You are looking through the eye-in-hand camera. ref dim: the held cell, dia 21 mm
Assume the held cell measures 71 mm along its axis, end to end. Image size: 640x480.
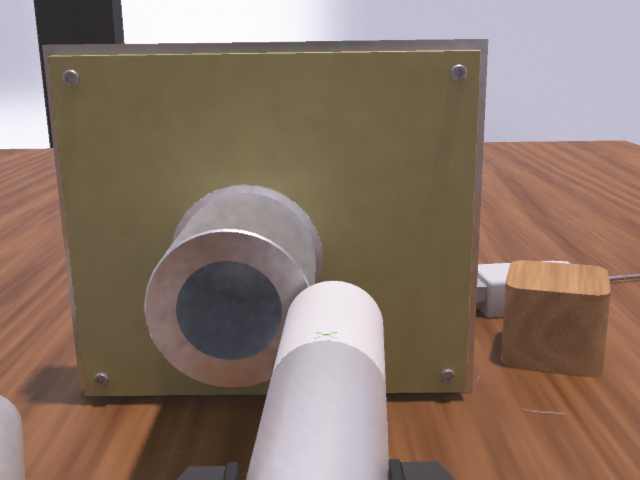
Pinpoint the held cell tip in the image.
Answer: (334, 325)
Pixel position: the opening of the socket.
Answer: (229, 311)
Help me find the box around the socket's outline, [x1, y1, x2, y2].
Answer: [176, 261, 281, 360]
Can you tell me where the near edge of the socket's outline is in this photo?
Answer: (235, 261)
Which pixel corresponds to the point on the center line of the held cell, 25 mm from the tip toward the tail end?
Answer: (328, 385)
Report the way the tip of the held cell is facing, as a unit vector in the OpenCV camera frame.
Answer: [0.06, -0.33, 0.94]
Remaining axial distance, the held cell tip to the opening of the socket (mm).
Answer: 2.2 mm
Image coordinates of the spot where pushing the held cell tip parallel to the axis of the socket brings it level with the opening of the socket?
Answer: (334, 321)
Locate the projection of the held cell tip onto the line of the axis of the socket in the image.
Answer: (227, 315)
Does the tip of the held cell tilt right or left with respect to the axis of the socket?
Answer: Right
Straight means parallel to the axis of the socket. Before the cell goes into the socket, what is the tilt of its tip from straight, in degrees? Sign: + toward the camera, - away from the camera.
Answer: +5°
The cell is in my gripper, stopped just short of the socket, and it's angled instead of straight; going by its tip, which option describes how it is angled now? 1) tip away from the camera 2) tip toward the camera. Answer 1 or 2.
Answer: 2
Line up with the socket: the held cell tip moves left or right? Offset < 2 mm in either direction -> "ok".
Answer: Left
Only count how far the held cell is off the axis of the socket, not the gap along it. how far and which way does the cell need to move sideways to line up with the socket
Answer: 23.0 mm left
